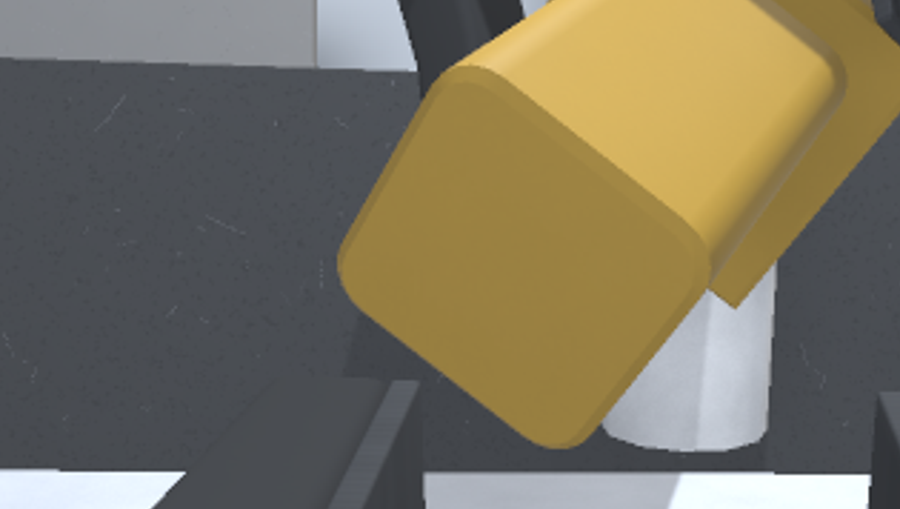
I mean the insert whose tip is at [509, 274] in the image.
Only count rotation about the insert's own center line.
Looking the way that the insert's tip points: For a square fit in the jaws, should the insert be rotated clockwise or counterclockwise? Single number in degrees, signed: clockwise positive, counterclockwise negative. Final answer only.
-26
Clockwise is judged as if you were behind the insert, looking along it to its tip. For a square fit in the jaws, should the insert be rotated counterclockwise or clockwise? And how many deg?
26 deg counterclockwise
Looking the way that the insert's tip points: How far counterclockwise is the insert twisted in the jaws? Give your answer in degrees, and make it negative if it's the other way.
-26
